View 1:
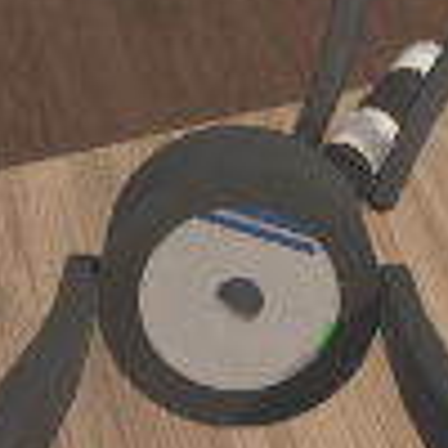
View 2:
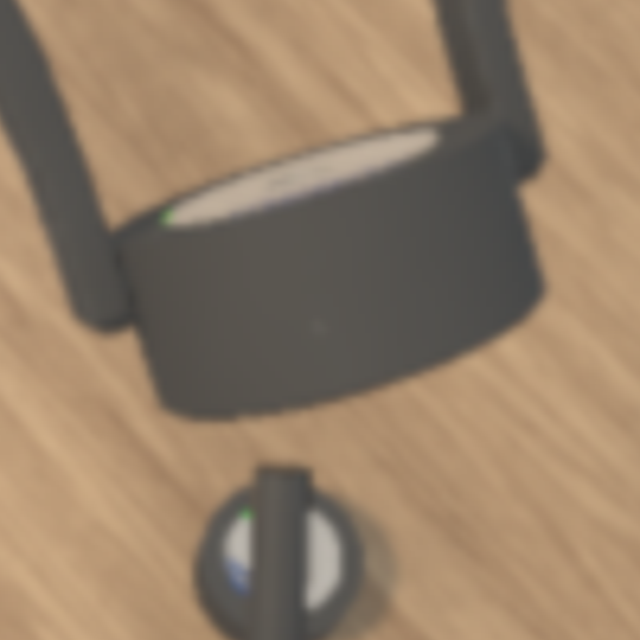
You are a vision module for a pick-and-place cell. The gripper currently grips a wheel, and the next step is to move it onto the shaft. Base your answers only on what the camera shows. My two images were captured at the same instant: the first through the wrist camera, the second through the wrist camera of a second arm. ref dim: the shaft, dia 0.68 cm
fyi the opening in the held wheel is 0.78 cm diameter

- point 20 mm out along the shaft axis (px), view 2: [290, 286]
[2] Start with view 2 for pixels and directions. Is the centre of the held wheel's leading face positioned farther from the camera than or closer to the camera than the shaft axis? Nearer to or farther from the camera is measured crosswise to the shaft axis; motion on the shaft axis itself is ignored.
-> farther
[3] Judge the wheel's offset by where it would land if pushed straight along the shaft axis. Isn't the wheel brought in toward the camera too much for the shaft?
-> No
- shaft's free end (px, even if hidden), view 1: [300, 225]
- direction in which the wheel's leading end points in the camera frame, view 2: [0.29, 0.94, 0.20]
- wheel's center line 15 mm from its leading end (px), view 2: [312, 217]
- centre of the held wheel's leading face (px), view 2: [351, 346]
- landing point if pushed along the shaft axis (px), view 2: [346, 467]
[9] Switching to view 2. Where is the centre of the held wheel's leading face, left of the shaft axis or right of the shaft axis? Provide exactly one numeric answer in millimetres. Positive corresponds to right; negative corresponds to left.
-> 6.9
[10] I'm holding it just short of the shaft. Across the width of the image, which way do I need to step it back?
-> To the left.
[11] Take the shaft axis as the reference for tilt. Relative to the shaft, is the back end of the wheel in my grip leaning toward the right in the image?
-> No
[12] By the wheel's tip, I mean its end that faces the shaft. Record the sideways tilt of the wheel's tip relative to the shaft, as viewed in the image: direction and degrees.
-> Right, 19°
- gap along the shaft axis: 13.5 mm
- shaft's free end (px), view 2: [282, 469]
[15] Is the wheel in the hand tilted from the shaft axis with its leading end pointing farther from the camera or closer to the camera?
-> farther
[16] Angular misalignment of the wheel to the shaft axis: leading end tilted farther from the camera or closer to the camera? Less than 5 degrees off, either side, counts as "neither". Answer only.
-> farther
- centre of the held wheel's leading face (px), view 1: [236, 246]
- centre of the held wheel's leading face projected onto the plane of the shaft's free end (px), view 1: [261, 218]
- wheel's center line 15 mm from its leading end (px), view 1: [238, 286]
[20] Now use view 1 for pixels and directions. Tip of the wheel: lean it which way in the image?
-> Right
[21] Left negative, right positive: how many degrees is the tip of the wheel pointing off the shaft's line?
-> -20°
